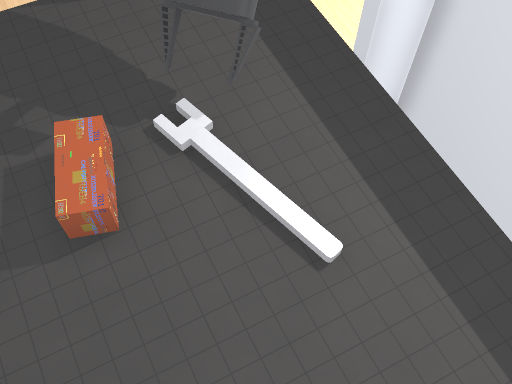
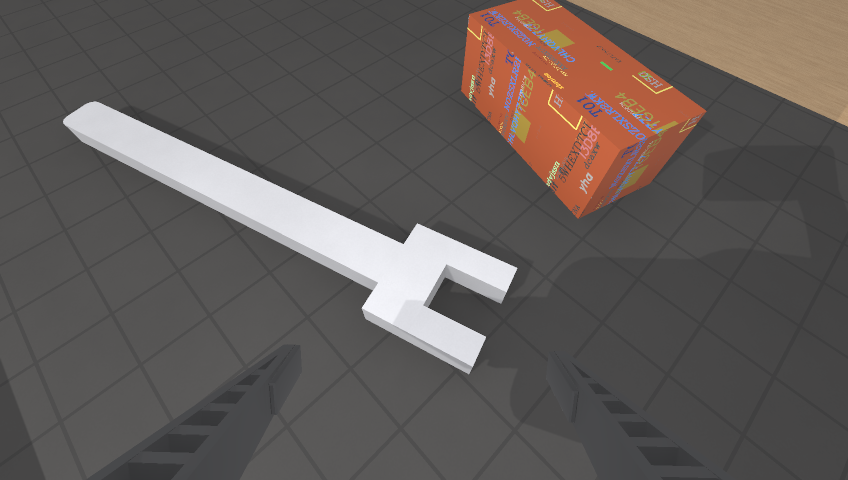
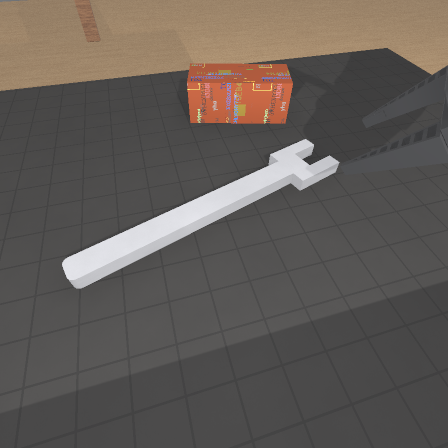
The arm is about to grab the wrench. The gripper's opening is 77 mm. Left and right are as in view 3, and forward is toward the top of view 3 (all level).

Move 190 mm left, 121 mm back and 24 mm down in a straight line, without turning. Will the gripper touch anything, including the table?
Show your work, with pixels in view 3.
Path of the gripper's tip: (354, 144) to (129, 269)
Height above the table: 52 mm to 28 mm
Nothing is in the way.
Answer: No
